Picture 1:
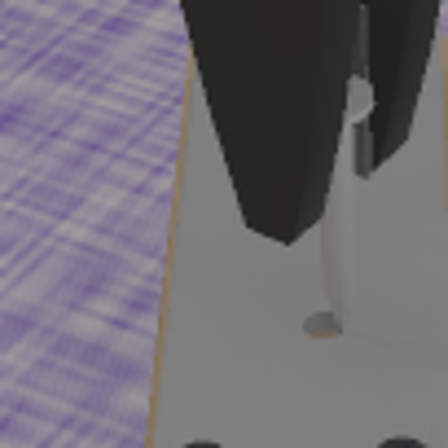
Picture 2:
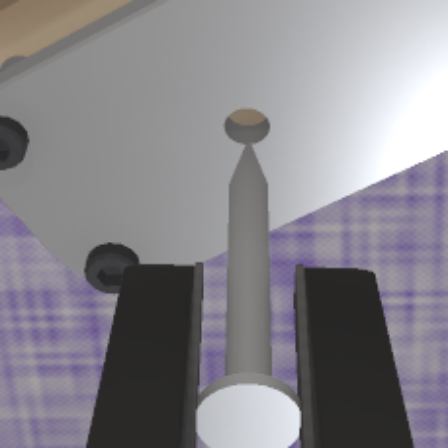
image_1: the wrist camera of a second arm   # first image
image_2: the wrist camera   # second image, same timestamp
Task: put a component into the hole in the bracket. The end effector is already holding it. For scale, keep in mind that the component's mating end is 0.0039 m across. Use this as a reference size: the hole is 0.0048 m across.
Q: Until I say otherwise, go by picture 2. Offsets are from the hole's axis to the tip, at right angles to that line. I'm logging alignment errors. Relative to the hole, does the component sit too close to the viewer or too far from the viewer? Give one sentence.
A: It sits too far from the viewer.

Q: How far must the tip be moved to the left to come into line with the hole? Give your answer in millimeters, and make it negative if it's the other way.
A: +0.2

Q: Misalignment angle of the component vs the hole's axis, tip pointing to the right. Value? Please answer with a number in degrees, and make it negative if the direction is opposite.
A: -1
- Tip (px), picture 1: (342, 330)
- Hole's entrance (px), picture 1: (324, 325)
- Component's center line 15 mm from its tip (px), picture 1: (337, 221)
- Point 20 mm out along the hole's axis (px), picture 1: (316, 180)
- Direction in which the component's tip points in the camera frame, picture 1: [0.00, 0.74, 0.67]
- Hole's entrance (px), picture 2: (247, 126)
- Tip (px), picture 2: (248, 144)
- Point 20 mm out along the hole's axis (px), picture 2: (242, 285)
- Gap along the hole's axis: 0.2 mm
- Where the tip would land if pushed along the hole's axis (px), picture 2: (248, 143)
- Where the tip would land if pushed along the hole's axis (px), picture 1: (342, 331)
